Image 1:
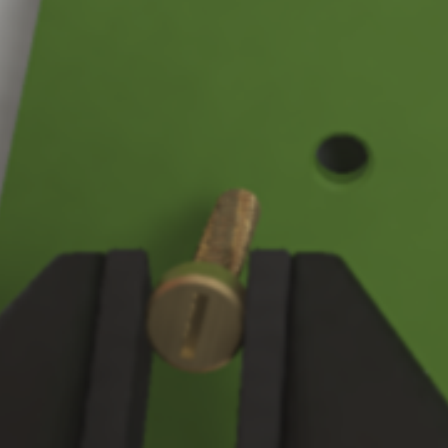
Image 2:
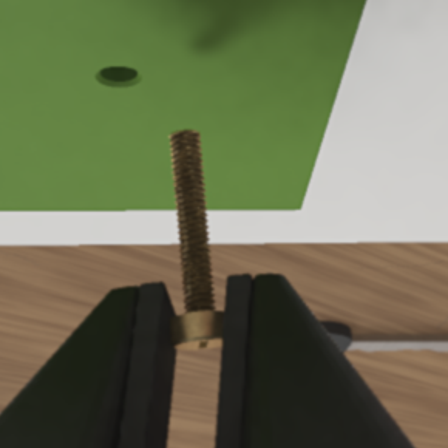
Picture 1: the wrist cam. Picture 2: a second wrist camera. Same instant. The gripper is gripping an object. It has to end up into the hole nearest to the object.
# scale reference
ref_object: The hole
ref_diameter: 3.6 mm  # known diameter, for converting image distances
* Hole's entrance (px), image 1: [341, 162]
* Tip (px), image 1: [238, 209]
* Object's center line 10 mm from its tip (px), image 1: [218, 263]
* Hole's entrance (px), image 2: [118, 77]
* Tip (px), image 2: [184, 133]
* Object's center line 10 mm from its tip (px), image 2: [193, 237]
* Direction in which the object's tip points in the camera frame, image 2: [-0.11, -0.96, 0.25]
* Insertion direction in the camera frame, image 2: [-0.06, -0.94, 0.35]
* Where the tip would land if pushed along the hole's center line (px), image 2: [183, 68]
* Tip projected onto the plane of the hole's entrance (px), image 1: [245, 165]
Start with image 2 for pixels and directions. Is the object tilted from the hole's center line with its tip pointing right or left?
Left
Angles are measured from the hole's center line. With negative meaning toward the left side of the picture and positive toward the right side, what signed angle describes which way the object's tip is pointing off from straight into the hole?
-4°
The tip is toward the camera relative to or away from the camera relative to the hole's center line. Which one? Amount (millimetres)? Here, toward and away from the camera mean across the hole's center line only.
Toward, 2 mm
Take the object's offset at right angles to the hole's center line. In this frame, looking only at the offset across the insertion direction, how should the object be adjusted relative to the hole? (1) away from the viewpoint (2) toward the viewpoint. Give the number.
1
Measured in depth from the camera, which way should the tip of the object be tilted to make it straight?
Away from the camera
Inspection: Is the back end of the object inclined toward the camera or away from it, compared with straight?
The back end is inclined 6° away from the camera.
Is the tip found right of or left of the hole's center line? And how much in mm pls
Right, 6 mm
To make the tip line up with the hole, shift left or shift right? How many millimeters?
Left, 6 mm
